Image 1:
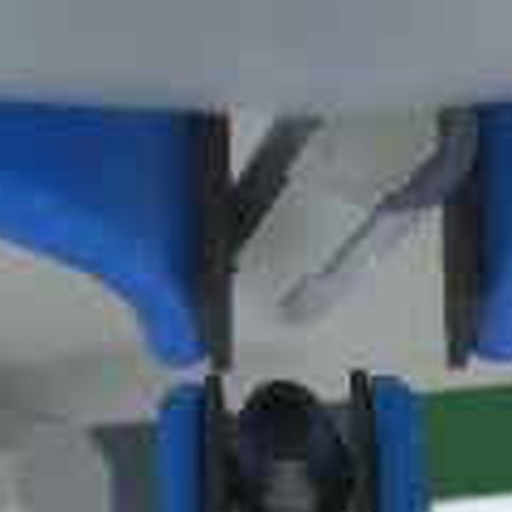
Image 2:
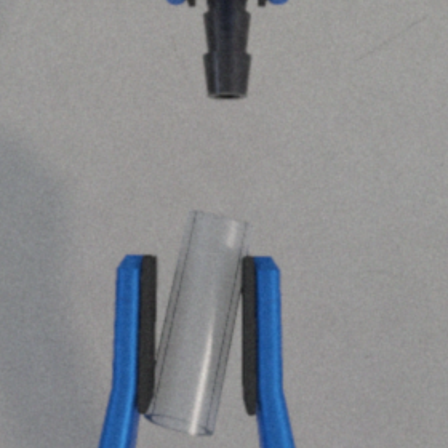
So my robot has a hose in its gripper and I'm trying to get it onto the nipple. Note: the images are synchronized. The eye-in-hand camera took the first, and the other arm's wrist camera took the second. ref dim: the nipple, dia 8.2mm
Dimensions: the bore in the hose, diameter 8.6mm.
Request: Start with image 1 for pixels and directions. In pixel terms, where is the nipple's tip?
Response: (282, 420)

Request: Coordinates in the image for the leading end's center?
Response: (285, 250)

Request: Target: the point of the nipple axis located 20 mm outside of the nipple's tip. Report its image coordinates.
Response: (273, 370)

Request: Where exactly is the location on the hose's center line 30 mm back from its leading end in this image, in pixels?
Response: (382, 124)

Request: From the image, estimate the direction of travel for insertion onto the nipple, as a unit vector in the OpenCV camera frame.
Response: [0.07, 0.27, 0.96]

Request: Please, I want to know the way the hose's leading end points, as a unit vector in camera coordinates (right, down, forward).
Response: [-0.15, 0.27, 0.95]

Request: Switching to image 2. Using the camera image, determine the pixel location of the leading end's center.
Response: (221, 217)

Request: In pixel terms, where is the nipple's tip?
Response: (227, 96)

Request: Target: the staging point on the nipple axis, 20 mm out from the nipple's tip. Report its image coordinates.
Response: (227, 226)

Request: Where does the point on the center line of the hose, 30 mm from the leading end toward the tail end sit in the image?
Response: (179, 419)

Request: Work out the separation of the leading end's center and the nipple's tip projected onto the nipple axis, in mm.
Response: 18 mm

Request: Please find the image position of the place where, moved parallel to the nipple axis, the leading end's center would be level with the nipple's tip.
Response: (221, 106)

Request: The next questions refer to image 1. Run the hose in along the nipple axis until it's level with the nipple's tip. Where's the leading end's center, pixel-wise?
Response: (291, 307)

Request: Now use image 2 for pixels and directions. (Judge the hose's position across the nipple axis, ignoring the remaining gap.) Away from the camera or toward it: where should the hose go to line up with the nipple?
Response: Toward it

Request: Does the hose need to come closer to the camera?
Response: Yes.

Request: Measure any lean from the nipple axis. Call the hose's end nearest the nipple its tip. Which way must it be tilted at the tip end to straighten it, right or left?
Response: left
